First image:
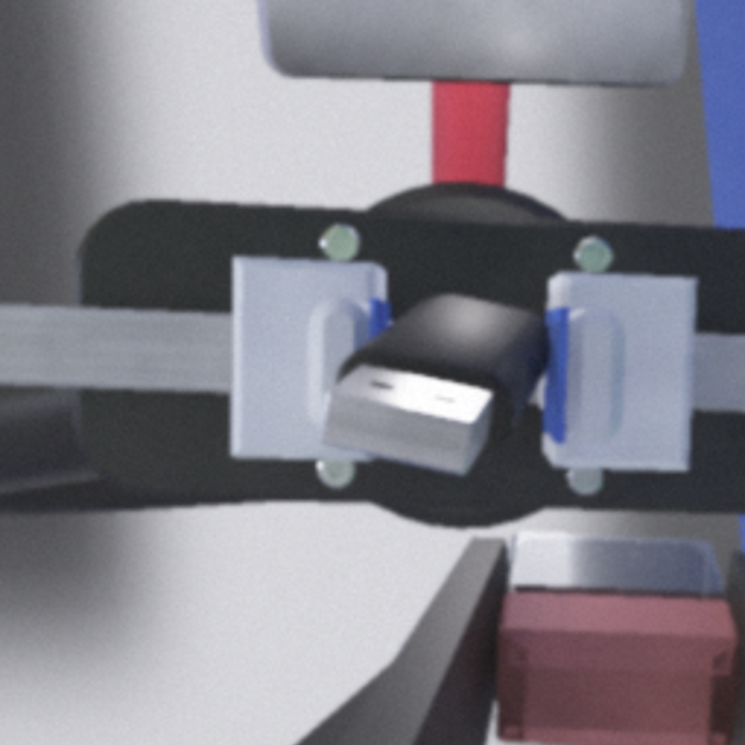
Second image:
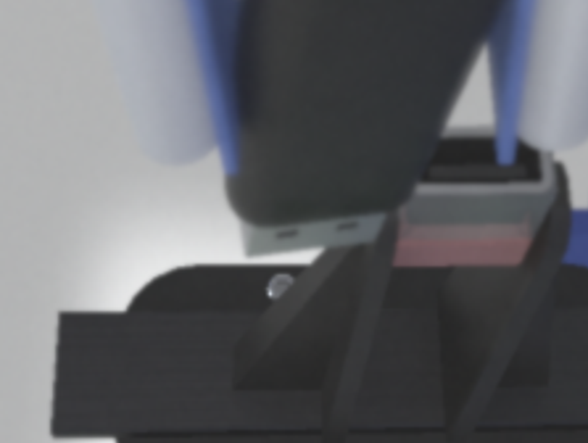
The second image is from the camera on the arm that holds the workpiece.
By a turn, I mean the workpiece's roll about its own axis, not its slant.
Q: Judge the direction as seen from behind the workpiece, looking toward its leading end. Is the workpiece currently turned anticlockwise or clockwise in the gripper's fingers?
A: Anticlockwise
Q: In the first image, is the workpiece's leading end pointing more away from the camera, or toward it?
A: Toward
